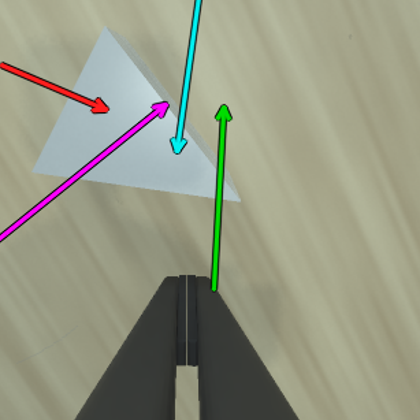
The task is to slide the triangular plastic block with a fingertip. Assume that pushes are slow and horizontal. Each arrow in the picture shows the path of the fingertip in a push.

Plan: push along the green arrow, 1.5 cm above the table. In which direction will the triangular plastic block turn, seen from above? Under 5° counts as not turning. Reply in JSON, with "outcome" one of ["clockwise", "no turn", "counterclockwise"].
{"outcome": "counterclockwise"}
